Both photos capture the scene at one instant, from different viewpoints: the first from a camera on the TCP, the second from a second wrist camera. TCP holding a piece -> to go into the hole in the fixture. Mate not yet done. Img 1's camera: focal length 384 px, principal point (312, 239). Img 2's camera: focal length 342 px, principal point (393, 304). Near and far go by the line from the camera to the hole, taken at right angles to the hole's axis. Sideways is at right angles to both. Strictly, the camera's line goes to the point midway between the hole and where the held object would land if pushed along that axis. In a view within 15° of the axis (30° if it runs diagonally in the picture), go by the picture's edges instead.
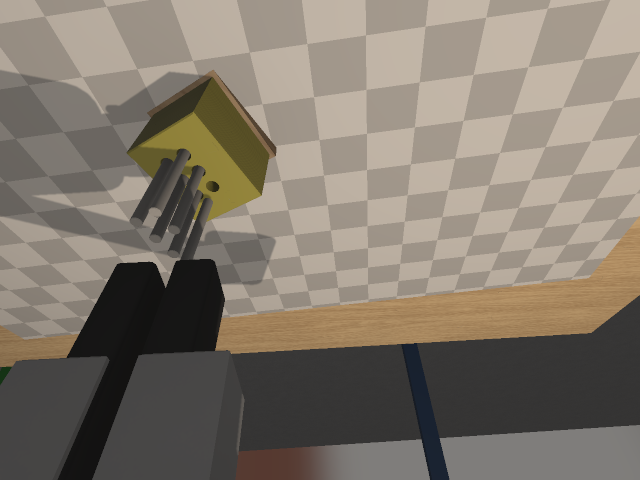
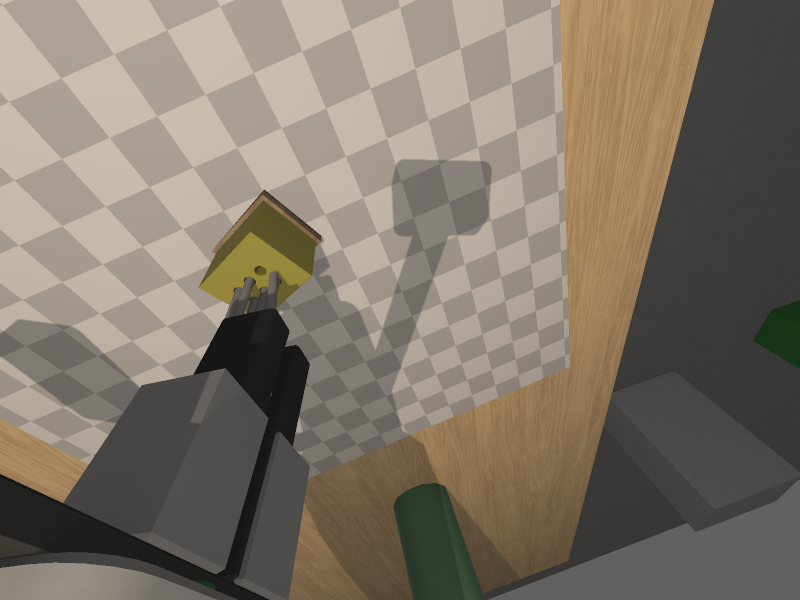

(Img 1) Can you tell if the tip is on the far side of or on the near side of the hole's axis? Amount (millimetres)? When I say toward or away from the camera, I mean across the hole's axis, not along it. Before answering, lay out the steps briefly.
Img 1: tip at (208, 201), hole at (212, 186)
Img 2: tip at (273, 274), hole at (260, 270)
Let g be the gap along the axis, d the offset away from img 1's camera, and s the offset to the right in img 1
s ≈ 0.4 mm
In img 1 it looks 6.7 mm out along the axis: 0.62 g + 0.78 d = 6.7
In img 2 it looks 6.4 mm across the axis (right is positive): 0.97 d - 0.23 s = 6.4
Solving: g = 2.4 mm, d = 6.7 mm
So: 6.7 mm to the far side
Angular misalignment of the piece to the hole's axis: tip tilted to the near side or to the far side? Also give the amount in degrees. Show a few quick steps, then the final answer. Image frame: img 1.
If it were straight, the piece would be seen about 41° from end-on
It's seen about 46° from end-on
Its tail end leans 46 - 41 = 5° to the far side, so its tip points to the near side
So: 5° to the near side
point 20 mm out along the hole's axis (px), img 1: (201, 216)
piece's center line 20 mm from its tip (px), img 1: (195, 234)
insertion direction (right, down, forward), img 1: [0.02, -0.69, 0.73]
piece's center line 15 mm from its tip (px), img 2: (272, 294)
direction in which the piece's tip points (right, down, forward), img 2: [-0.21, -0.67, 0.72]
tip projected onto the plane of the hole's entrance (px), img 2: (274, 271)
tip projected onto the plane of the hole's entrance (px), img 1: (209, 198)
